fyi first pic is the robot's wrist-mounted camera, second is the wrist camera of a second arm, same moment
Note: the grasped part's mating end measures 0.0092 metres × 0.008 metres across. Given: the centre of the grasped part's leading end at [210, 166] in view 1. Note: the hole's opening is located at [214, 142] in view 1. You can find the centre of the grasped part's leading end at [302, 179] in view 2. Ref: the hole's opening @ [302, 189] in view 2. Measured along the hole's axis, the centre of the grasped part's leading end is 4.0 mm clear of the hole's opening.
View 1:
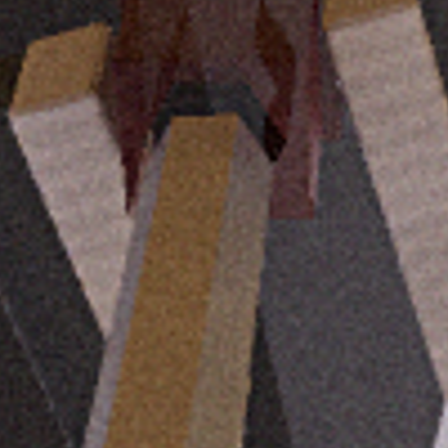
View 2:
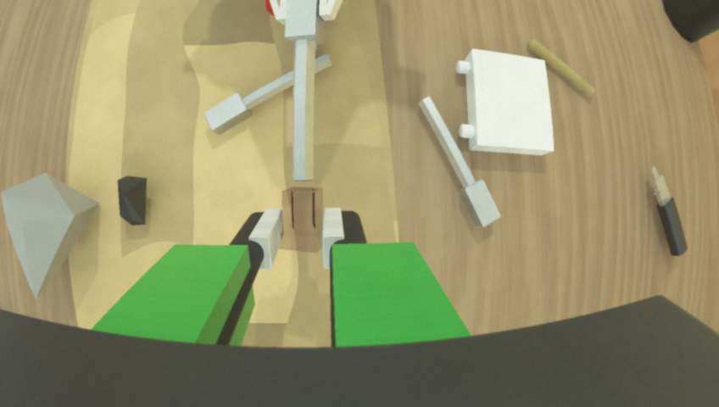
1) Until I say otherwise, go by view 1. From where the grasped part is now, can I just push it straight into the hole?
Yes. It's lined up and straight, so push it straight in.
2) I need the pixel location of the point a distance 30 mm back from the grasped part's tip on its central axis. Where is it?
[174, 371]
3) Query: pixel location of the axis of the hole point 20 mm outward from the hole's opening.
[192, 268]
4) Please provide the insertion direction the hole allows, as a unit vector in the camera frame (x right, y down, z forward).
[0.01, -0.64, 0.77]
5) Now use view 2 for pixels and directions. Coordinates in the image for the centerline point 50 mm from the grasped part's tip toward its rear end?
[304, 60]
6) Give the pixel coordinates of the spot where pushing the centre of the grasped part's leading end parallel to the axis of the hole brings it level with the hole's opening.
[302, 189]
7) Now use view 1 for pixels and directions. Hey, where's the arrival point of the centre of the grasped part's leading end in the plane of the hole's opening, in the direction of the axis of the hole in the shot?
[214, 142]
